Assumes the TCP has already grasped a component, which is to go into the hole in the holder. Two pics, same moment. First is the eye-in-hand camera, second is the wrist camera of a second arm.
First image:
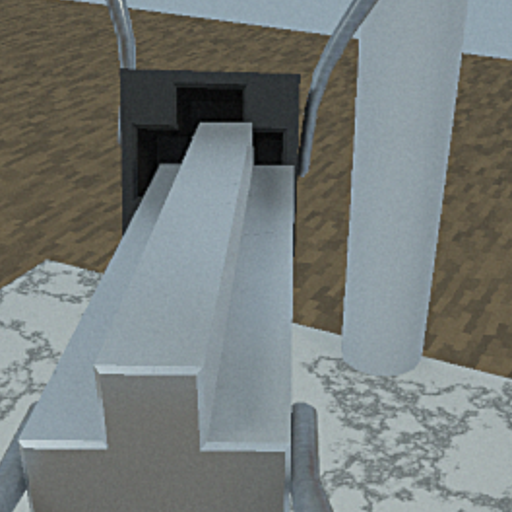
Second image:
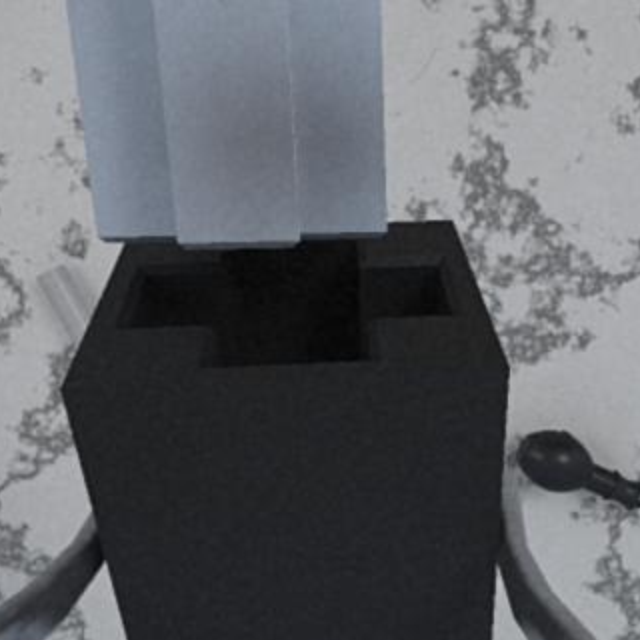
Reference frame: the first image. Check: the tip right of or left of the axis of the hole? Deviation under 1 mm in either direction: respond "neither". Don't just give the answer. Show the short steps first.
Tip at (228, 189), hole at (209, 165)
Gap along the axis ≈ 4.3 mm
Pushed straight in, it lands at (229, 189)
Its miss has a component of 19.1 px right
Scale that way ≈ 4.04 px/mm
Offset = 19.1 / 4.04 = 4.7 mm
Final answer: Right
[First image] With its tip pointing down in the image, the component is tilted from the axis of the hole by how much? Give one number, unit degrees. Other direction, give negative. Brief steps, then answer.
Tip at (228, 189)
50 mm back along its center line: (210, 262)
If it were straight, that would be at (213, 191)
The difference has a component of 71.4 px down in the image
At about 5.35 px/mm, that's 71.4 / 5.35 = 13.3 mm
Its rear end leans asin(13.3 / 50) = 15° that way, so its tip points up in the image
Final answer: -15
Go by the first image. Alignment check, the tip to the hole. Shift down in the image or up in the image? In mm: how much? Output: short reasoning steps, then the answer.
Tip at (228, 189), hole at (209, 165)
Gap along the axis ≈ 4.3 mm
Pushed straight in, it lands at (229, 189)
Its miss has a component of 24.2 px down in the image
Scale that way ≈ 4.19 px/mm
Offset = 24.2 / 4.19 = 5.8 mm
Final answer: Up, 5.8 mm
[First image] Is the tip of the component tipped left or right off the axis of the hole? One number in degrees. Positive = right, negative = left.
+1
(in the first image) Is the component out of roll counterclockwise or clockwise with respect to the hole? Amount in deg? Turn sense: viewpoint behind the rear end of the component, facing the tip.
Counterclockwise, 1 degree
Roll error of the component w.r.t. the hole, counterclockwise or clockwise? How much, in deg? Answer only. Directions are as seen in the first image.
Counterclockwise, 1 degree
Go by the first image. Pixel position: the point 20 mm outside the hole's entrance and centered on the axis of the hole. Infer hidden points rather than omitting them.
(202, 163)
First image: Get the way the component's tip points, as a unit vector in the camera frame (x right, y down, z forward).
[0.01, -0.50, 0.87]
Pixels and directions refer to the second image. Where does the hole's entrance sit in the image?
(292, 288)
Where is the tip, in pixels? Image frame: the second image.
(248, 236)
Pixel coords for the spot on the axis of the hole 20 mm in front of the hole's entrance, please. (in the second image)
(276, 106)
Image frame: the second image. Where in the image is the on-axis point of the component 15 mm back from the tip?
(237, 98)
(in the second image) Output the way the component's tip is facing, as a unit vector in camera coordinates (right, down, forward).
[0.01, 0.94, 0.35]
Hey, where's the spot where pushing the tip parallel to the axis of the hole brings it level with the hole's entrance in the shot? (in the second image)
(252, 271)
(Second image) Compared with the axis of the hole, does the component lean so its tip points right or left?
Left
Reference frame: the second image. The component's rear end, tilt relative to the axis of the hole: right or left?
Right
